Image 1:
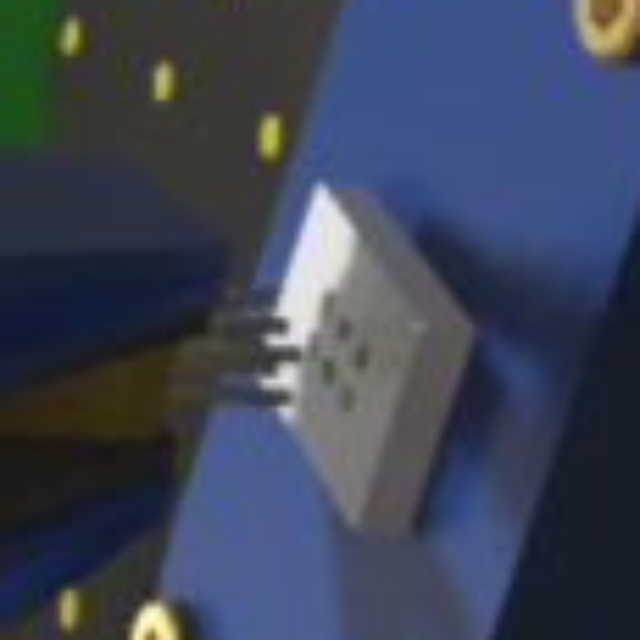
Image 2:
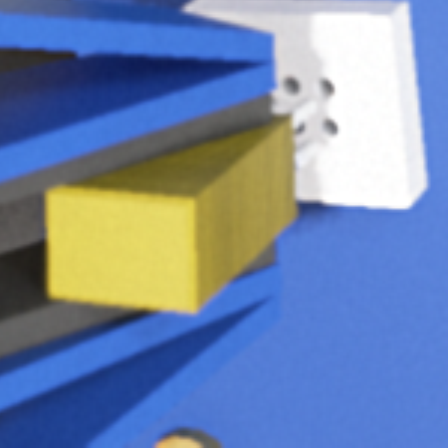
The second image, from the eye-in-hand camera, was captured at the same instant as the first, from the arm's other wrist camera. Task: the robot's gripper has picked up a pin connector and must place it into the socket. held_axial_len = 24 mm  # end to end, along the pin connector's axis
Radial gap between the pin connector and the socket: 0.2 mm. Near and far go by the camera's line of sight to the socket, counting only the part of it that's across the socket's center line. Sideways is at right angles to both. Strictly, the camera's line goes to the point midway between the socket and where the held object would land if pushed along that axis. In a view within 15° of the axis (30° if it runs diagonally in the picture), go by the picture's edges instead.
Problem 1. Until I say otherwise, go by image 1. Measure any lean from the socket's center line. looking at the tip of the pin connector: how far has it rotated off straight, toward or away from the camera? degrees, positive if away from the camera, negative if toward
-7°
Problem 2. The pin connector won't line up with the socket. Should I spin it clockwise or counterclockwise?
Spin it 3° counterclockwise.
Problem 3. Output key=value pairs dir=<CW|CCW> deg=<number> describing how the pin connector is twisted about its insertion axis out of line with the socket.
dir=CW deg=3
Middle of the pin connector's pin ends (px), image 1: [282, 347]
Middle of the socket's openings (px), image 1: [335, 350]
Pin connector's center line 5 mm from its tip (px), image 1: [193, 342]
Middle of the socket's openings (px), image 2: [292, 107]
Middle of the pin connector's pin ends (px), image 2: [270, 123]
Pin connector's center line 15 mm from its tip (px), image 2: [181, 198]
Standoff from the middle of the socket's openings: 3.2 mm
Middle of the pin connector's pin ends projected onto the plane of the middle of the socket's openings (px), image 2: [291, 105]
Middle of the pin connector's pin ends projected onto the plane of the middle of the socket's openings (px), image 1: [335, 352]
